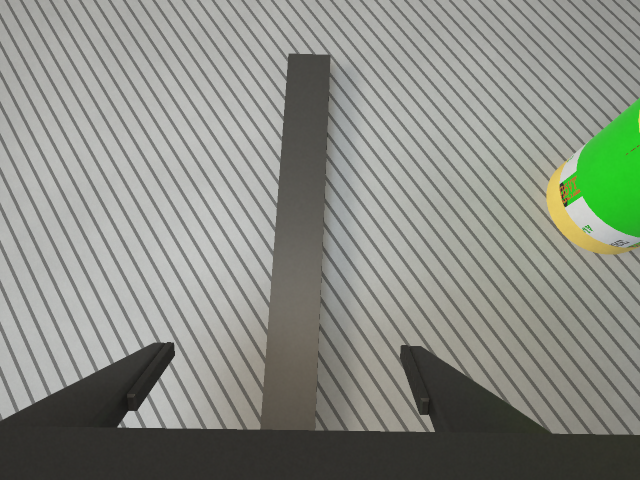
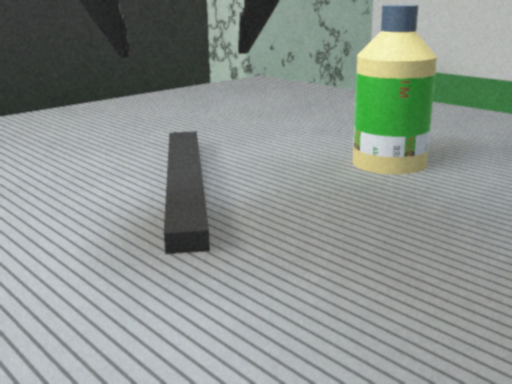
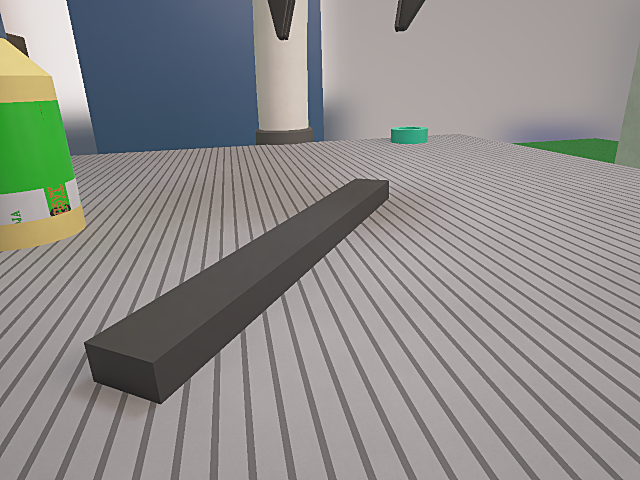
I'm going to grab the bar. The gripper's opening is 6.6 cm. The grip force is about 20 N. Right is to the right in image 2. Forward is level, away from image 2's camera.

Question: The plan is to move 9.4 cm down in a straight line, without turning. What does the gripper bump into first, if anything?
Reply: Nothing
